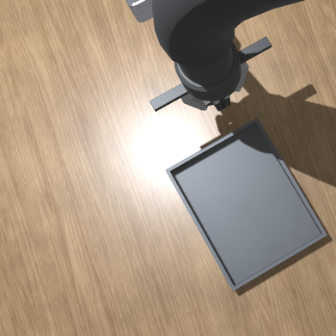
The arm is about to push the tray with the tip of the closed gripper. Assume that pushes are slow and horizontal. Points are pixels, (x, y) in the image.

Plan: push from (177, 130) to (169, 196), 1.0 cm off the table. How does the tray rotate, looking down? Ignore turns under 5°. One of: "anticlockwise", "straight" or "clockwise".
anticlockwise
